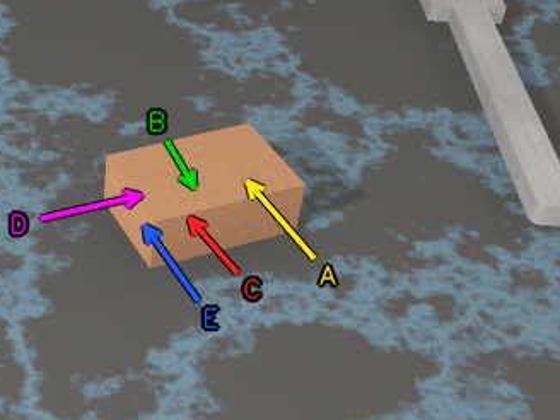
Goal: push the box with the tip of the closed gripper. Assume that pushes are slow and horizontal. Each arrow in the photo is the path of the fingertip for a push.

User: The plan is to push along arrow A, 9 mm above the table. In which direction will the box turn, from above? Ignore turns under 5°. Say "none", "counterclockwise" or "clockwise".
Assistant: counterclockwise
